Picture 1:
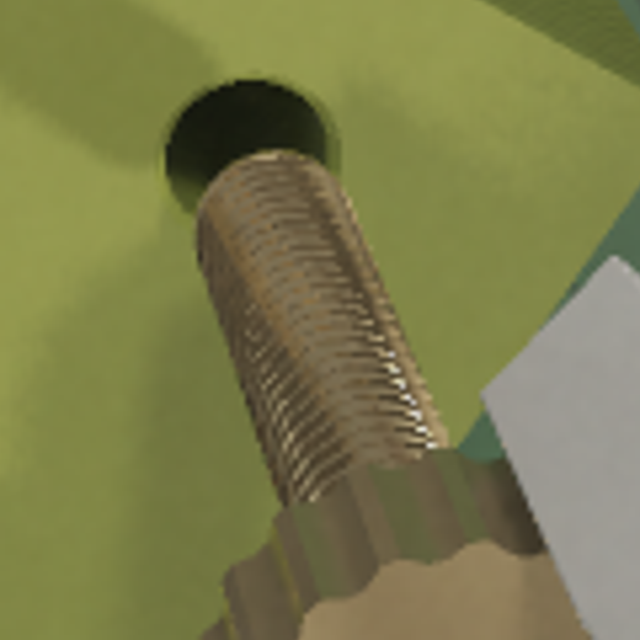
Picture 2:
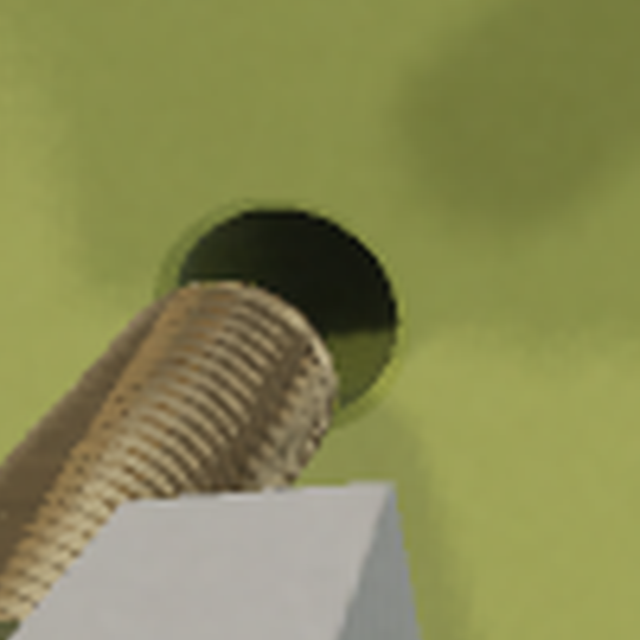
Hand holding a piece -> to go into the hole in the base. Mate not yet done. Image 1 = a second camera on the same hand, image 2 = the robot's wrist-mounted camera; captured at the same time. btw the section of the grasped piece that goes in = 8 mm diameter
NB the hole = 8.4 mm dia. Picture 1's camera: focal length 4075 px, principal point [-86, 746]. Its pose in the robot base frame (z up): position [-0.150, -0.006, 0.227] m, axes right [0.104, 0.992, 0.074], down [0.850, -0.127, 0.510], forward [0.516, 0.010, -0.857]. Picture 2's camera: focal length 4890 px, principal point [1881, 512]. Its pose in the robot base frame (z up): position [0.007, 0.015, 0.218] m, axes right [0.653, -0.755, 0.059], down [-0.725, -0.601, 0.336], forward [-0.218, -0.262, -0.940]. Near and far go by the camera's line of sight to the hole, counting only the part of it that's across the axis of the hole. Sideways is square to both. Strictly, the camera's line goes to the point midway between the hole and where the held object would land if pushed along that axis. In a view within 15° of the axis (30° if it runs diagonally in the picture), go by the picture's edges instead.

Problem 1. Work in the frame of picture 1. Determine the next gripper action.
It's lined up and straight, so push it straight in.
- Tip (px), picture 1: [271, 222]
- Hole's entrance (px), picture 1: [248, 162]
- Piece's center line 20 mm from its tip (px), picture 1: [337, 402]
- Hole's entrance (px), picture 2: [282, 317]
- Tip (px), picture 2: [230, 380]
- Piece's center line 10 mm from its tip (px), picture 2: [155, 470]
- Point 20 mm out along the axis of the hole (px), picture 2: [136, 493]
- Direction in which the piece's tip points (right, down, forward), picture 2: [-0.06, -0.34, 0.94]
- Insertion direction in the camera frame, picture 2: [-0.06, -0.34, 0.94]
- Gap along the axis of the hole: 7.6 mm
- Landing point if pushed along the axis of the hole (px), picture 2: [282, 317]
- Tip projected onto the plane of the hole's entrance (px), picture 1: [248, 162]
